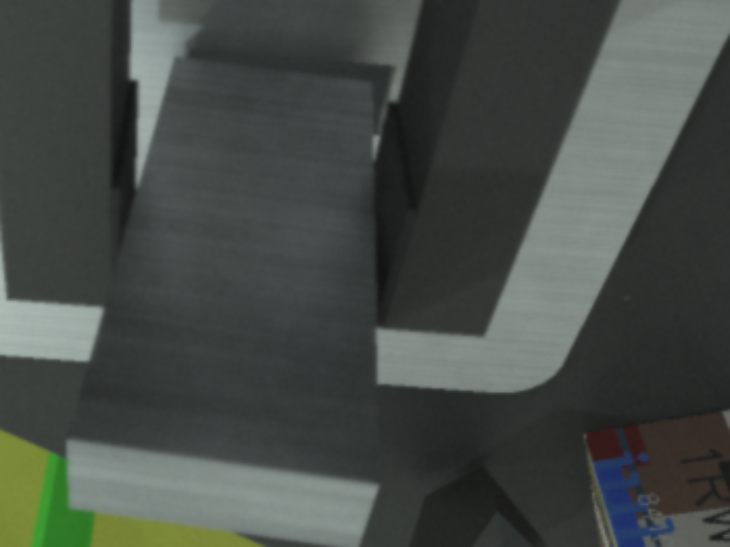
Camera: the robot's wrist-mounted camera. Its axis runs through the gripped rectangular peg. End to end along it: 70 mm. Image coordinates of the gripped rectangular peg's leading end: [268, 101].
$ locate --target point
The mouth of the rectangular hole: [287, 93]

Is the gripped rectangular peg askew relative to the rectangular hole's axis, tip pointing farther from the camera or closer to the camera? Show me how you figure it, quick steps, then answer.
Tip at [268, 101]
50 mm back along its center line: [237, 344]
If it were straight, that would be at [270, 354]
The difference has a component of 9.1 px closer to the camera
At about 5.57 px/mm, that's 9.1 / 5.57 = 1.6 mm
Its tail end leans asin(1.6 / 50) = 2° that way, so its tip points farther from the camera
=> Farther
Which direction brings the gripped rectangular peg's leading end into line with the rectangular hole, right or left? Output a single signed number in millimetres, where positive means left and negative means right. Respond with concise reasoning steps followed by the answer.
Tip at [268, 101], rectangular hole at [287, 93]
Gap along the axis ≈ 3.7 mm
Pushed straight in, it lands at [268, 87]
Its miss has a component of 18.9 px left
Scale that way ≈ 6.33 px/mm
Offset = 18.9 / 6.33 = 3.0 mm
=> -3.0
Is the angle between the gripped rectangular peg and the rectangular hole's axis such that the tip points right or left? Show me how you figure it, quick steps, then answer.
Tip at [268, 101]
50 mm back along its center line: [237, 344]
If it were straight, that would be at [270, 354]
The difference has a component of 33.3 px left
At about 8.63 px/mm, that's 33.3 / 8.63 = 3.9 mm
Its tail end leans asin(3.9 / 50) = 4° that way, so its tip points right
=> Right
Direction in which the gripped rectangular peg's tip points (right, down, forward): [0.11, -0.64, 0.76]
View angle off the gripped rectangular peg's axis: 34 degrees
